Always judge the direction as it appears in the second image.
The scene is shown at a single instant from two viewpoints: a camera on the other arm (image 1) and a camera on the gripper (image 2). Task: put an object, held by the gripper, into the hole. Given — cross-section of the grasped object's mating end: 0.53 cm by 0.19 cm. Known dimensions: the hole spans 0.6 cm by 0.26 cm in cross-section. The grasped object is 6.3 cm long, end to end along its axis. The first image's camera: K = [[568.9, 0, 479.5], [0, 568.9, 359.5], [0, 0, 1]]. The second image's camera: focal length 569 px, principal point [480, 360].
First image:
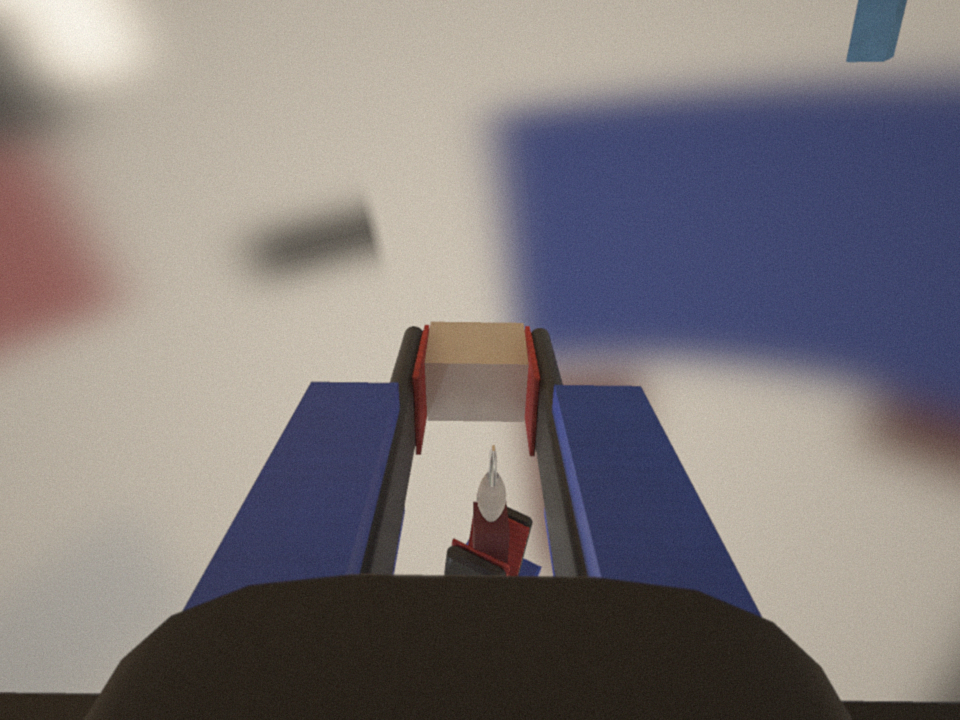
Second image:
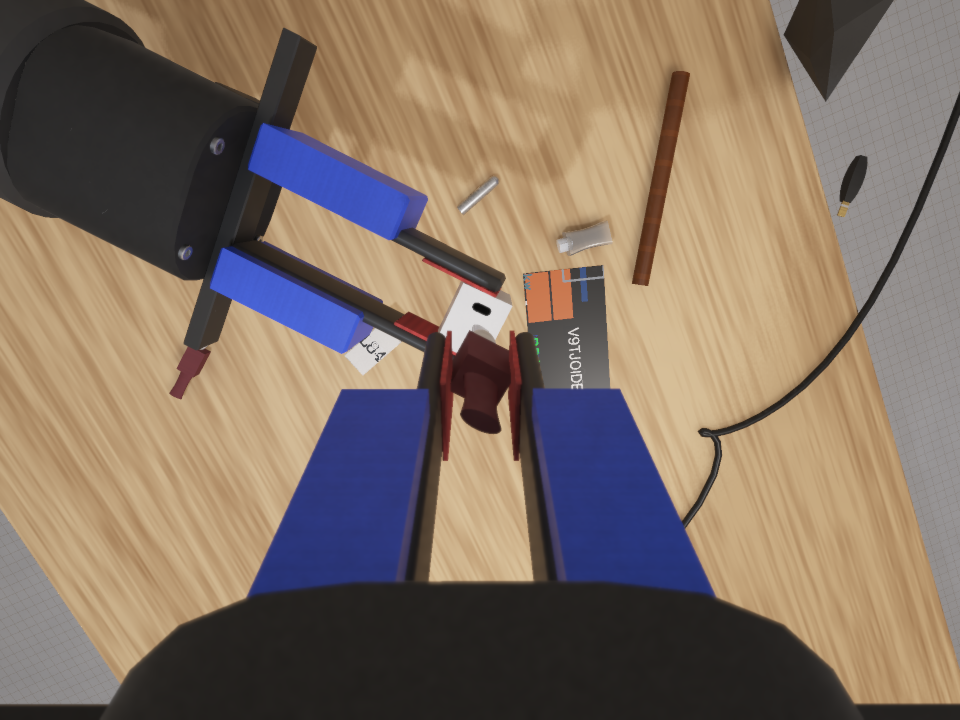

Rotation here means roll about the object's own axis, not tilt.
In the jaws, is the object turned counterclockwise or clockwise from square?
clockwise
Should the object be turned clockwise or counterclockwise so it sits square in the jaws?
counterclockwise
